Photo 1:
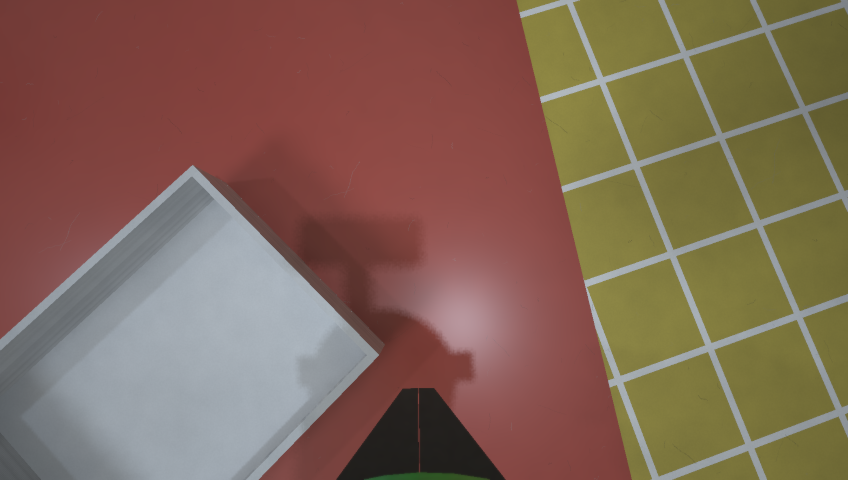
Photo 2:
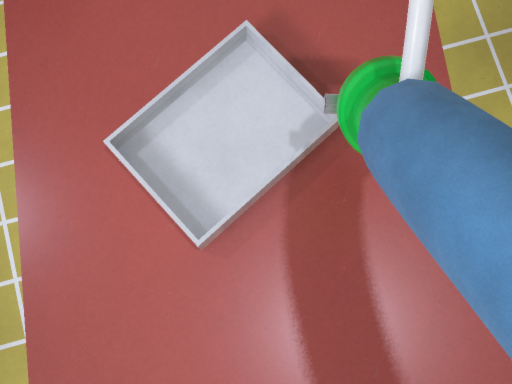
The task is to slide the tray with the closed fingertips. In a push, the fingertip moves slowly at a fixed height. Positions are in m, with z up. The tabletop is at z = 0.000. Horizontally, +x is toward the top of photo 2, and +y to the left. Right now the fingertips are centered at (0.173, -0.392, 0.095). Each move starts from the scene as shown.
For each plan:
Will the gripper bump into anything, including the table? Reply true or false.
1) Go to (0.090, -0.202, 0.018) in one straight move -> true
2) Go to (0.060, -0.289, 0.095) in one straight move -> false
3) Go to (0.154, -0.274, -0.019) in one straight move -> true
